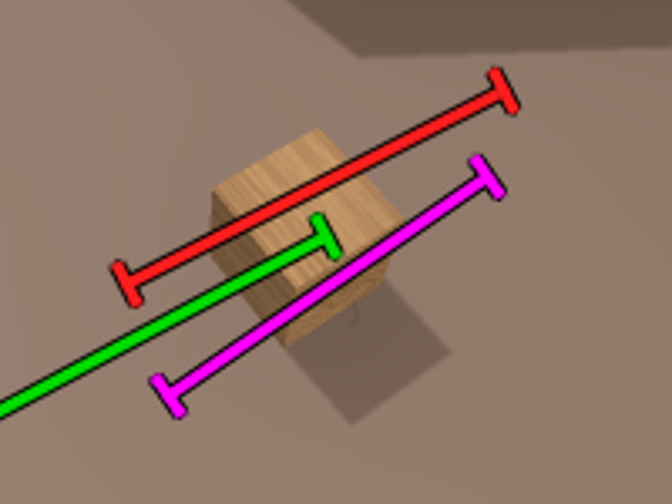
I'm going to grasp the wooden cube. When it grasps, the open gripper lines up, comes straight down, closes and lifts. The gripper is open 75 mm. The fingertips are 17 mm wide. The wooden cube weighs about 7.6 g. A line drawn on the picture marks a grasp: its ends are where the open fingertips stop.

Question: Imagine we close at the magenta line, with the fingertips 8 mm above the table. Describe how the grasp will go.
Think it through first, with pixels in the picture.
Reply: Open fingertips: (168, 396) and (487, 176)
Way in: clear.
The fingers overlap it by 15 mm from their tips.
Width at the pads: 23 mm
Once gripped, the pads press on it head-on.
Weight: about 7.6 g
Center of mass: (301, 238), 8 mm horizontally from the middle of where it's gripped
The pads can hold that.
Answer: It's held firmly, and lifts cleanly.
